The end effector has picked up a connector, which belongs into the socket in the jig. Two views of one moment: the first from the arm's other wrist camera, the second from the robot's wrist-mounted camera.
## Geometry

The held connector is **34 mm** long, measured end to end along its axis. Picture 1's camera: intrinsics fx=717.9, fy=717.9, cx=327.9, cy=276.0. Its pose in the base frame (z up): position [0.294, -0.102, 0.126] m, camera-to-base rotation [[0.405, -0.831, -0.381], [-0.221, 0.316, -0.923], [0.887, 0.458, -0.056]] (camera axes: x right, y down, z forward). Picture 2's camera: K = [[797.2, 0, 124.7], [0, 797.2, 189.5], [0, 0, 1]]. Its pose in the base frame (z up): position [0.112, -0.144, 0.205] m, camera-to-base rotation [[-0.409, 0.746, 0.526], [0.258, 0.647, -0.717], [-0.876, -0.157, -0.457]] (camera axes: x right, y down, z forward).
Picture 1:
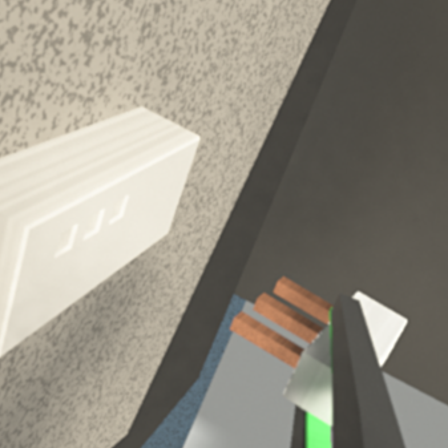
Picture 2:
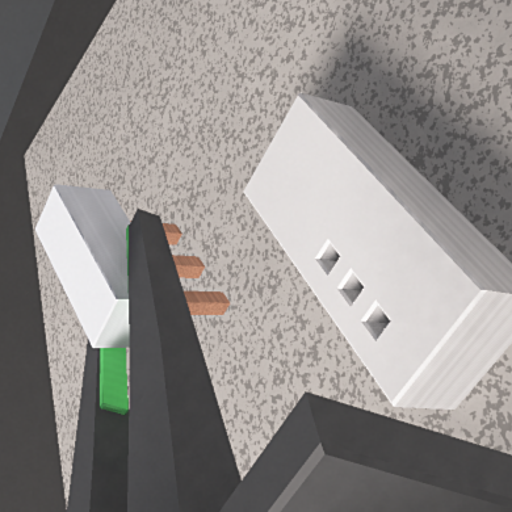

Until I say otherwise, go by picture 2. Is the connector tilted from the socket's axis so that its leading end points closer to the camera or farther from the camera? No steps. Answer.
farther

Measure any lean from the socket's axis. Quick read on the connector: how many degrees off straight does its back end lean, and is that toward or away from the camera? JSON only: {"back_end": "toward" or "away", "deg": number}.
{"back_end": "toward", "deg": 5}

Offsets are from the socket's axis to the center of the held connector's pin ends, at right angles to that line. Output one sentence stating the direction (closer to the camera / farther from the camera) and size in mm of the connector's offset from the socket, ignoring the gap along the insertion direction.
The connector is 2.1 mm farther from the camera.

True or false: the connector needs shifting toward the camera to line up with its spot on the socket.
True

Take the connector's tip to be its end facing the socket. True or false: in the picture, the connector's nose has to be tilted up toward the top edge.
False

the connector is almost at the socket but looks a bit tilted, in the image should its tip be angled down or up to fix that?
its tip should be angled down.
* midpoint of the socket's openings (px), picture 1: (94, 224)
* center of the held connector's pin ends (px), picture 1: (258, 301)
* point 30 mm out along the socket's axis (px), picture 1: (200, 279)
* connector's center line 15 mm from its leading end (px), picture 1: (310, 332)
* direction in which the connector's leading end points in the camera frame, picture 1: [-0.85, -0.50, 0.15]
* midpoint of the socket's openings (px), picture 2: (350, 287)
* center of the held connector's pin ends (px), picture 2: (198, 267)
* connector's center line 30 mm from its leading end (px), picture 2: (86, 261)
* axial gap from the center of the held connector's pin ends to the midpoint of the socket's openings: 45.2 mm
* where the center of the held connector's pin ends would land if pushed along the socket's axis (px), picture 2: (344, 287)
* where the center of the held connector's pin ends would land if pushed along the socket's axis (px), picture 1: (98, 217)

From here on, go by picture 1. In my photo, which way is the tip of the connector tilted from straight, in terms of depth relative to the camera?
Away from the camera

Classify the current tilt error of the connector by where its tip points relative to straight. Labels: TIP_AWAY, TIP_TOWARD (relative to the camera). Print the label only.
TIP_AWAY
